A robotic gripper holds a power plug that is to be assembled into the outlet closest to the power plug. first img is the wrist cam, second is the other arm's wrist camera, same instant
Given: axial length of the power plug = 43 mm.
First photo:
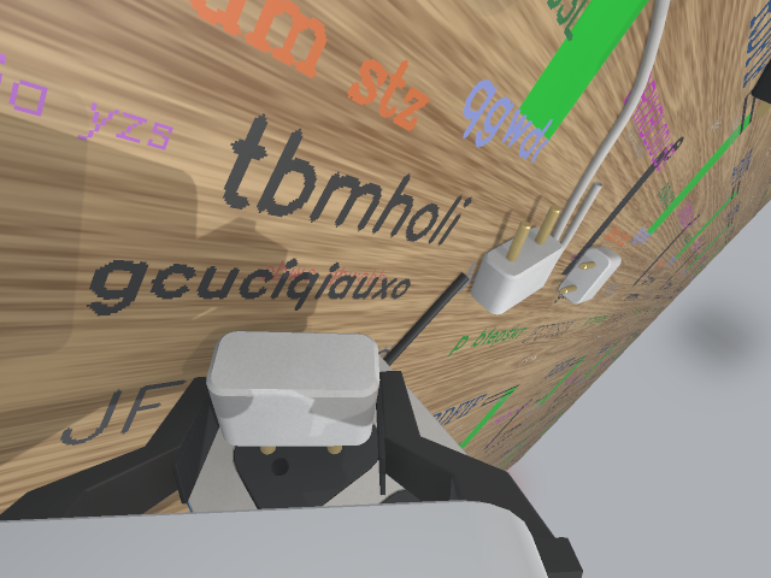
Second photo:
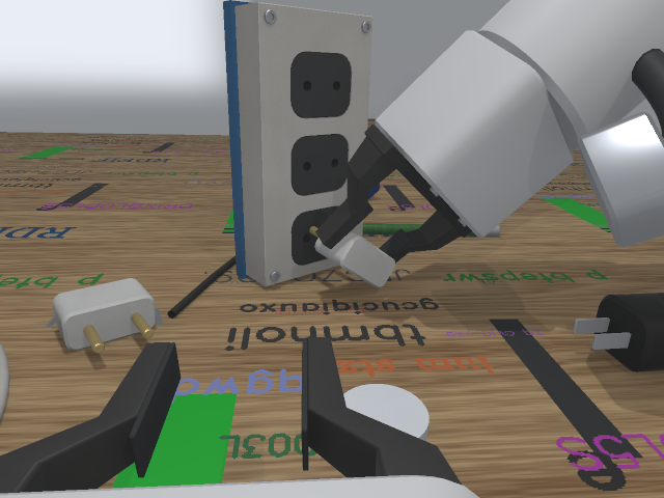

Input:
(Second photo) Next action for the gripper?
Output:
Tilt the power plug's tail end 4° up in the image and 2° away from the camera, pivoting on its tip. Turn it 36° counterclockwise, as seen from its tail end. Shift the power plug 2.0 mm towards the camera. Then guide it straight in.

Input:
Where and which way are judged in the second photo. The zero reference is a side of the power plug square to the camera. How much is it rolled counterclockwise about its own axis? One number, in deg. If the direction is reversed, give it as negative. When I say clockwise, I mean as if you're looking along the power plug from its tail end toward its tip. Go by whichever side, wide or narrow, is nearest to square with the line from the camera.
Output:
-2
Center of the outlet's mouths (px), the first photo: (308, 447)
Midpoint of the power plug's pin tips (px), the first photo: (301, 447)
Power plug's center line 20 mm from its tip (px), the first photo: (299, 412)
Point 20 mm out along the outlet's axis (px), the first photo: (305, 417)
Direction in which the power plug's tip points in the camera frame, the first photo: [-0.10, 0.71, 0.70]
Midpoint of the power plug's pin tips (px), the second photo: (323, 236)
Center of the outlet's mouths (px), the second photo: (320, 235)
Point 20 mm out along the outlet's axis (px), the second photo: (342, 245)
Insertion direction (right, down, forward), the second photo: [-0.63, -0.28, 0.72]
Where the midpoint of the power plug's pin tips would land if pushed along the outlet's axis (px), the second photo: (322, 236)
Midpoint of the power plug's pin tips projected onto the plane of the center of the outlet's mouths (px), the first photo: (301, 448)
